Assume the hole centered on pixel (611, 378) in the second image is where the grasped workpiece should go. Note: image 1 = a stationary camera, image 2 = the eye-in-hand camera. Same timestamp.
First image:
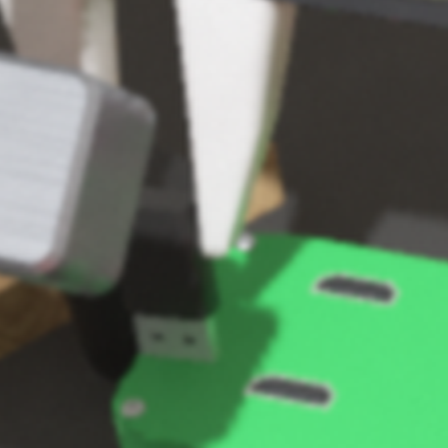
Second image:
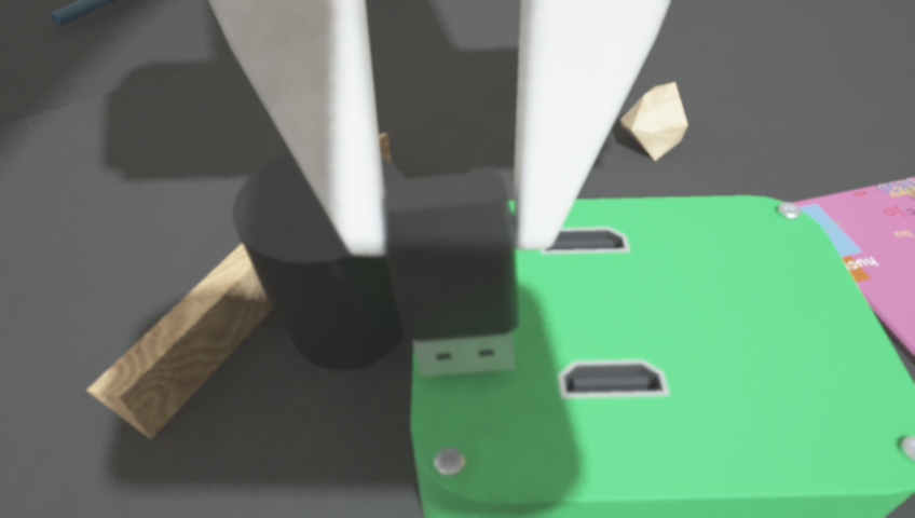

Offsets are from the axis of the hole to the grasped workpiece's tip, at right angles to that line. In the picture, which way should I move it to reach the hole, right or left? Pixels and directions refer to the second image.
right
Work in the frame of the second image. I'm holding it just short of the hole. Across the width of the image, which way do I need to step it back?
To the right.
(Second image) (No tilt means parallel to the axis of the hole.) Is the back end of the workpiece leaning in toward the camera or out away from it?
away
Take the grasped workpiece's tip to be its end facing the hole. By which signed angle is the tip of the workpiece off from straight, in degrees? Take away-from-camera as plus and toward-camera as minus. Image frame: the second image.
-5°
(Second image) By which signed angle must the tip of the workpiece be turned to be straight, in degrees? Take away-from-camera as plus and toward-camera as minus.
+5°
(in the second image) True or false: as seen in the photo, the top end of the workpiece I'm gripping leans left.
True
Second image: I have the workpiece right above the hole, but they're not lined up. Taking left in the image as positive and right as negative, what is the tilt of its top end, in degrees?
6°
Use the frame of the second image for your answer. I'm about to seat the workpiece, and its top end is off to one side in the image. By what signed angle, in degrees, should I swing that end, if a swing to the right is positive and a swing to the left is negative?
6°
